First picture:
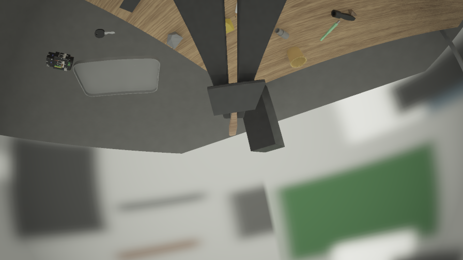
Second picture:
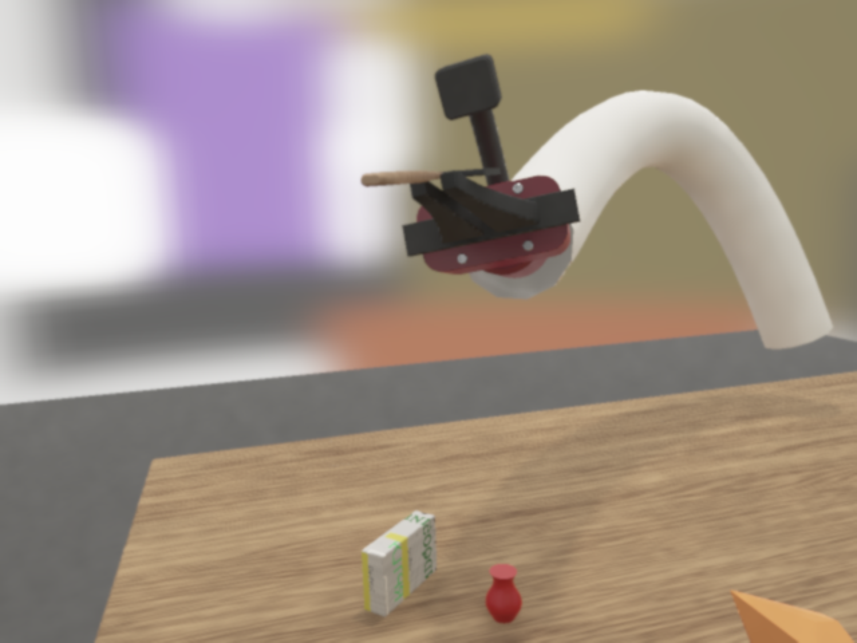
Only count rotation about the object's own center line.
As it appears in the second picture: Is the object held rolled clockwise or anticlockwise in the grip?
Clockwise
